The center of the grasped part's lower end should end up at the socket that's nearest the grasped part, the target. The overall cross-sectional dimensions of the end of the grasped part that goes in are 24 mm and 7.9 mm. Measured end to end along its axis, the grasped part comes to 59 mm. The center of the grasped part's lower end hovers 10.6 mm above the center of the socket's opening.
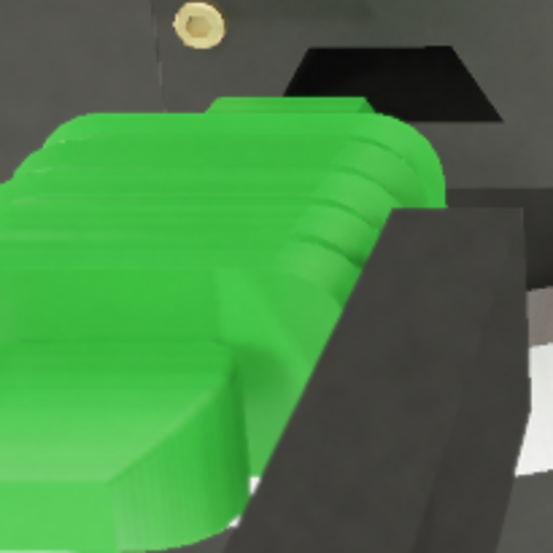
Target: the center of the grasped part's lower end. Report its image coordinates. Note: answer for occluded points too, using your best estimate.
[296, 132]
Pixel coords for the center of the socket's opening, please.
[383, 85]
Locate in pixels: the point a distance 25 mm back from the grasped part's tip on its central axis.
[212, 257]
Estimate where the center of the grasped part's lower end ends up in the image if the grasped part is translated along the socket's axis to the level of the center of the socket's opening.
[325, 90]
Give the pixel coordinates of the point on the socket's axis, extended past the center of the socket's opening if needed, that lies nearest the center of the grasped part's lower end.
[357, 127]
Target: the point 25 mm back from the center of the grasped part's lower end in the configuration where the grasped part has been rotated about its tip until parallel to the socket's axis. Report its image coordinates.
[212, 257]
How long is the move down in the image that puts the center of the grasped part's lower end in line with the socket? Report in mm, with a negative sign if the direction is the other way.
-1
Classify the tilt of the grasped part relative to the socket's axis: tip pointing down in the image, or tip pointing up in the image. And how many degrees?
0°
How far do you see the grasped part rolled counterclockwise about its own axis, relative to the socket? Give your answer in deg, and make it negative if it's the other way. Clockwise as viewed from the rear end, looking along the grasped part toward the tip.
0
